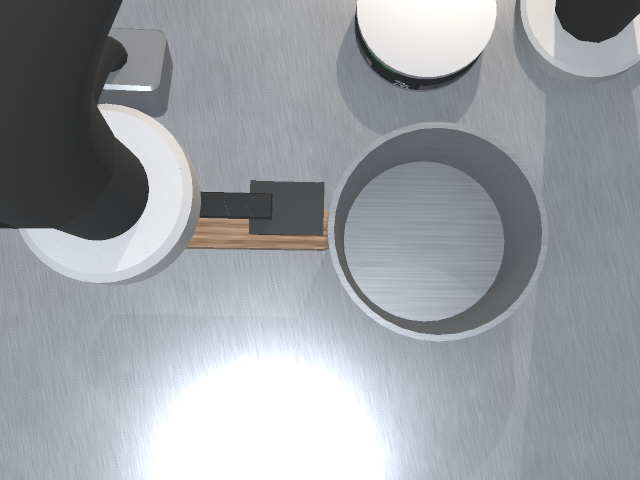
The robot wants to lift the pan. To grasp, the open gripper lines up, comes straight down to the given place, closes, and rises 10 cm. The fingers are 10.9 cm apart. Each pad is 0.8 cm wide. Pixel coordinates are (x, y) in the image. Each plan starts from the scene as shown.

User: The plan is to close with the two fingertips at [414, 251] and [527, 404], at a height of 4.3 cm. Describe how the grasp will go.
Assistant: It swings in the fingers, since they grip too far from its center of mass.

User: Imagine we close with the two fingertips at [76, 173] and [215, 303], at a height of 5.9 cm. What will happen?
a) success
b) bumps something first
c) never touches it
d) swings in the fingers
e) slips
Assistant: e

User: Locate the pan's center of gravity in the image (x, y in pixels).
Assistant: [418, 237]
